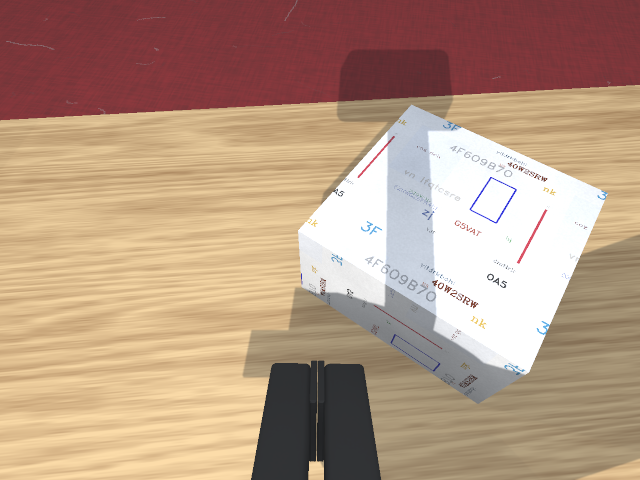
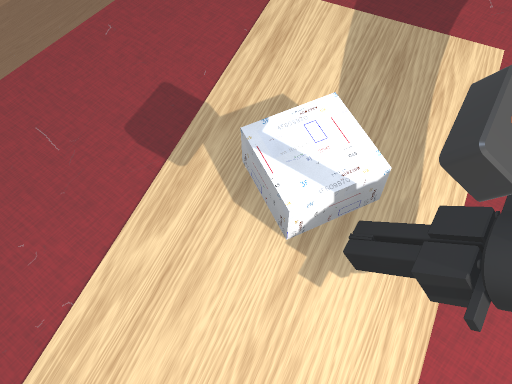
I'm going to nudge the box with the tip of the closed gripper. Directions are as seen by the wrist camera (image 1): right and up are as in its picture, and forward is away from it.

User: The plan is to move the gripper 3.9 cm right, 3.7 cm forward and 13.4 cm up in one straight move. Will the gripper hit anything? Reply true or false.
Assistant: true

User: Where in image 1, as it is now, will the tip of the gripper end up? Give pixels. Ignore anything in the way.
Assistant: (413, 31)

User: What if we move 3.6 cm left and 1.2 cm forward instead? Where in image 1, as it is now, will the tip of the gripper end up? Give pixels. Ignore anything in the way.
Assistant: (215, 376)

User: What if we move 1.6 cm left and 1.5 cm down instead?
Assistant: (266, 435)

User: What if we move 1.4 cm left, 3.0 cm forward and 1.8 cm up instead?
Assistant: (282, 315)
